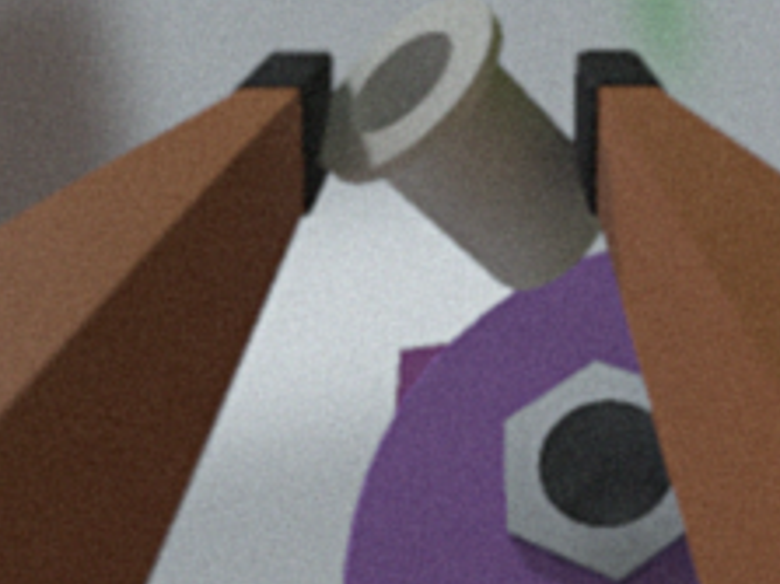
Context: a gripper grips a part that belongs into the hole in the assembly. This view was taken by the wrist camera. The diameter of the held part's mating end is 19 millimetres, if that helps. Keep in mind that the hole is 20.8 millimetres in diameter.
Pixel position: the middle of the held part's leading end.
(546, 223)
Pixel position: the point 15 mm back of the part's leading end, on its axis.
(473, 151)
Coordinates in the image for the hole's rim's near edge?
(623, 526)
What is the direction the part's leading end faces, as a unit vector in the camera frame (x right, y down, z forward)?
[0.60, 0.65, 0.46]
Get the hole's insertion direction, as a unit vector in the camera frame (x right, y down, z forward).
[0.21, 0.79, 0.58]
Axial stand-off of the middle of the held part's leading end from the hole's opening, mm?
47.7 mm
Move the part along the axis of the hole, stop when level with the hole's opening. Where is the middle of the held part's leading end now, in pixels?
(603, 439)
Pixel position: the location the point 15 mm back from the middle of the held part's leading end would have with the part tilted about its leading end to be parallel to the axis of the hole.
(524, 135)
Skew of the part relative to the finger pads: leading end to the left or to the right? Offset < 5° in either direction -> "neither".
right
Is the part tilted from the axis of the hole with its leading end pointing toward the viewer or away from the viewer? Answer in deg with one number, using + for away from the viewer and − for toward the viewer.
-4
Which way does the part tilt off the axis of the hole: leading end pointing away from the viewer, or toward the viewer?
toward
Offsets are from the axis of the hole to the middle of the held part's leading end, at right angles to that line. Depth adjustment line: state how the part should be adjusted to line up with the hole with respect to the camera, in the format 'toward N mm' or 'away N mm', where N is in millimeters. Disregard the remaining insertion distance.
toward 3.5 mm
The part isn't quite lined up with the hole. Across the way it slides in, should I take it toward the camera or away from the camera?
toward
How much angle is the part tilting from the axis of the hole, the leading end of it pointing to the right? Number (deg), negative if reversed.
25
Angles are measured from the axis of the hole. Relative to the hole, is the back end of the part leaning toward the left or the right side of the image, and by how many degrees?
Toward the left side, 25 degrees
